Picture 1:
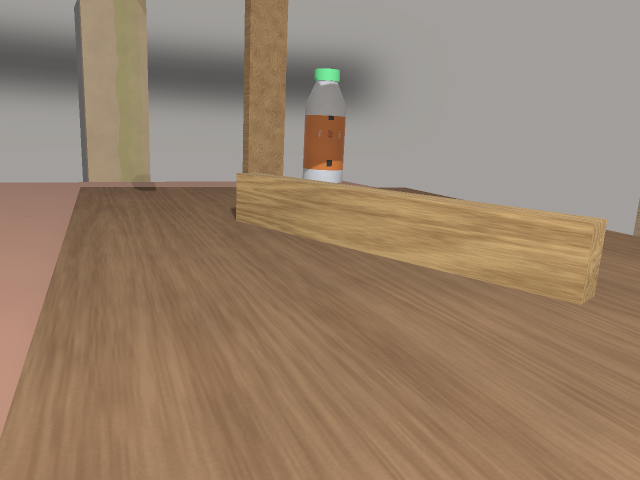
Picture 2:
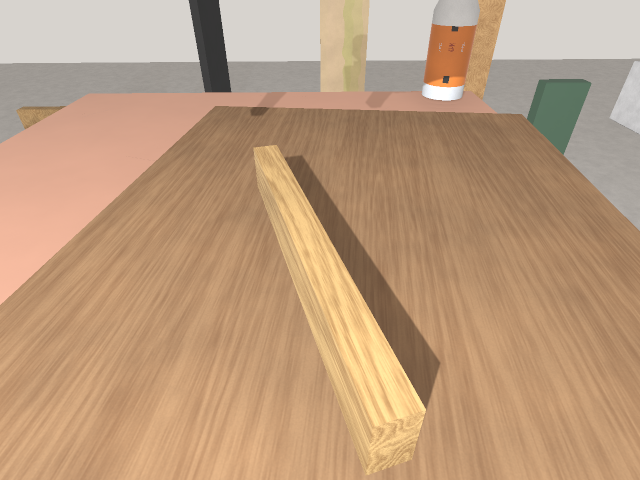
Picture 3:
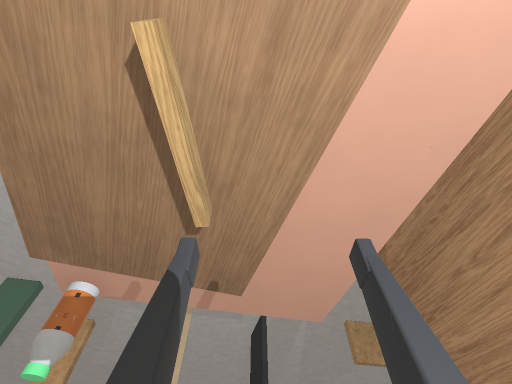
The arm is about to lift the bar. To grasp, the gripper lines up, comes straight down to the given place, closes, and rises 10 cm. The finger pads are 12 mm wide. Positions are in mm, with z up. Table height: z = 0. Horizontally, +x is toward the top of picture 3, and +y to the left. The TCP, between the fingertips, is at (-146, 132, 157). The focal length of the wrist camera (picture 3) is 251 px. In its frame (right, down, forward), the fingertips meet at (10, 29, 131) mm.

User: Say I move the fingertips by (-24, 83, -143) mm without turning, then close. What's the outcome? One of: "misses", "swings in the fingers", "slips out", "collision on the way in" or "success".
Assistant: success
